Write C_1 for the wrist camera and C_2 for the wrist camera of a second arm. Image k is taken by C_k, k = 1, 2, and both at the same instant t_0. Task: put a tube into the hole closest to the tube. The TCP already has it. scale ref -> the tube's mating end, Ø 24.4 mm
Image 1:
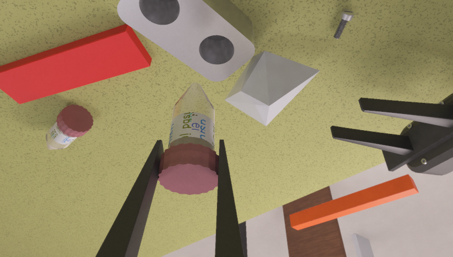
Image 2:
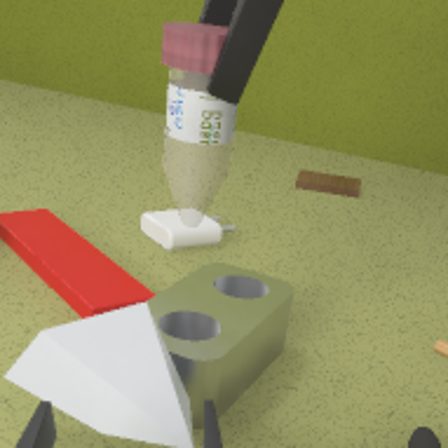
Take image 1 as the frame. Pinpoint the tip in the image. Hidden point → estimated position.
(195, 86)
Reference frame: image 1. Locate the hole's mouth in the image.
(216, 50)
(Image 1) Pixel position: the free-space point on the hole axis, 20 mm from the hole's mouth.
(216, 68)
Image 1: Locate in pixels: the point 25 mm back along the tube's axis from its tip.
(193, 115)
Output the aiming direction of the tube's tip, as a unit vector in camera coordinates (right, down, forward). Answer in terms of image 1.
[-0.02, -0.77, 0.64]
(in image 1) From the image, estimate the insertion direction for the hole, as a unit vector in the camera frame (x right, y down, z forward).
[-0.01, -0.77, 0.64]
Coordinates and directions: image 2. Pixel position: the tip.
(190, 224)
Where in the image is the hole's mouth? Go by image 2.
(189, 325)
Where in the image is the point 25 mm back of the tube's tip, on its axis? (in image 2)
(197, 158)
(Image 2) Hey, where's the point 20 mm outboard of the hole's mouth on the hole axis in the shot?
(194, 278)
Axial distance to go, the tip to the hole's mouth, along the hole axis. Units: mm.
37 mm
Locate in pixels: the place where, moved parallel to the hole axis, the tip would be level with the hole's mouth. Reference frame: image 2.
(182, 310)
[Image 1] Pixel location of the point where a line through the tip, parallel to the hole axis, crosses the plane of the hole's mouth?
(198, 50)
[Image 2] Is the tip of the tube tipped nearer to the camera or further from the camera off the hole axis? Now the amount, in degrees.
1° further
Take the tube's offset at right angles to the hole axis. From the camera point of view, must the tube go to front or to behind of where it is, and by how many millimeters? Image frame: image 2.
To front, 12 mm
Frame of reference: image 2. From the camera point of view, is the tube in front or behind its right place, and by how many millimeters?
Behind, 12 mm
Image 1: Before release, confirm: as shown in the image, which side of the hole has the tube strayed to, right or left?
Left
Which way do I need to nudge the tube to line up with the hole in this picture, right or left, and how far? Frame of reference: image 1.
Right, 13 mm
